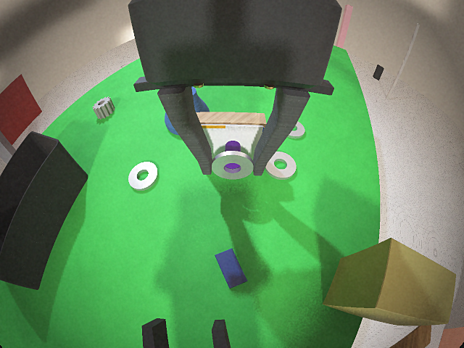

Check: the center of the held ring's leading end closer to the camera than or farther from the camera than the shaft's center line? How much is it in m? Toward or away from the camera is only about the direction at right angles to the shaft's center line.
0.0001 m closer

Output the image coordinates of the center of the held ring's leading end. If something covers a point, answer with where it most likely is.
(232, 164)

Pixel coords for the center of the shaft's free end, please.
(232, 163)

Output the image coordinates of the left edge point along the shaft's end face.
(224, 163)

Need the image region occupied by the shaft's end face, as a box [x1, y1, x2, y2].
[224, 158, 240, 168]

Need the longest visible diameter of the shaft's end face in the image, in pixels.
16

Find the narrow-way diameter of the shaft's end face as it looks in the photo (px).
10

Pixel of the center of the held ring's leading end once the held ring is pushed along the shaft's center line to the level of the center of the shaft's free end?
(232, 163)

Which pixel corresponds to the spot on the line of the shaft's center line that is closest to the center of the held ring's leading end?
(232, 164)
